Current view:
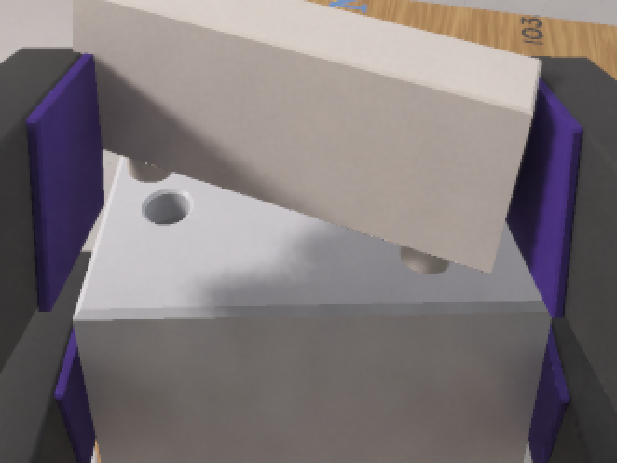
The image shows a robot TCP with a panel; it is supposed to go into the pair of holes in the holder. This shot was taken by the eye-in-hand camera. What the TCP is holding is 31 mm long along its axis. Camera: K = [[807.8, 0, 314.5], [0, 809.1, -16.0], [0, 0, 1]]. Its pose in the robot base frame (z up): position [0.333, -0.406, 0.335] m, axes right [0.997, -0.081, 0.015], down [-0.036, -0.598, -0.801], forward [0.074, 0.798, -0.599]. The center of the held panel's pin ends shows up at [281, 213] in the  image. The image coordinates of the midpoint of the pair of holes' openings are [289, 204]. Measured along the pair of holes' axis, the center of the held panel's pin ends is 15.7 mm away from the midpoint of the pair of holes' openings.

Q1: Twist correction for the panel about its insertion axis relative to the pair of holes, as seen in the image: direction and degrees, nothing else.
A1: counterclockwise 20°
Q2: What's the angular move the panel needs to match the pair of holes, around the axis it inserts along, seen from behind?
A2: 20 degrees counterclockwise
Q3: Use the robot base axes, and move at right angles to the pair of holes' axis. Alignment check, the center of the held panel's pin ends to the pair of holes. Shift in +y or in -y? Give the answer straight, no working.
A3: +y
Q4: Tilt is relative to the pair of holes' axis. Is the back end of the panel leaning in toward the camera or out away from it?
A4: away
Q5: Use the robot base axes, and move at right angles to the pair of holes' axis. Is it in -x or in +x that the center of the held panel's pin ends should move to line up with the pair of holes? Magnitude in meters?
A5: +x, 0.0021 m
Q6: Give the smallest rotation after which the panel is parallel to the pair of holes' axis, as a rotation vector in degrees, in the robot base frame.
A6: [3, -7, 1]
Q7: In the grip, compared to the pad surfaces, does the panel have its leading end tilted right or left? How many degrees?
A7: left, 5°
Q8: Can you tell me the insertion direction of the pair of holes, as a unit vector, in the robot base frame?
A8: [0.00, -0.16, -0.99]
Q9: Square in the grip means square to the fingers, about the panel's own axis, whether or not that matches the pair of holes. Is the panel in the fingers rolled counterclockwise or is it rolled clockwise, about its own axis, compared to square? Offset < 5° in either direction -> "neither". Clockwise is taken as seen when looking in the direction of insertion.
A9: clockwise
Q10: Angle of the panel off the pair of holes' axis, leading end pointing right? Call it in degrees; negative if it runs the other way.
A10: -7
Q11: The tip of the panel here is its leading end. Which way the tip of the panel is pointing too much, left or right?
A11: It points too much to the left.
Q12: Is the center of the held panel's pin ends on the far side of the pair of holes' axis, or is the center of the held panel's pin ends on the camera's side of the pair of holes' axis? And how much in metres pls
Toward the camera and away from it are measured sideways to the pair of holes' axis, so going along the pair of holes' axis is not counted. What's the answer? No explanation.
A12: camera's side, 0.0188 m
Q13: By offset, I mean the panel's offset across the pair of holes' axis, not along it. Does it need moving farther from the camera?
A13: Yes.
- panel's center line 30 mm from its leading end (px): [304, 28]
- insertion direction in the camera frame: [0.00, 0.89, 0.46]
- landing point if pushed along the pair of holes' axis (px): [283, 290]
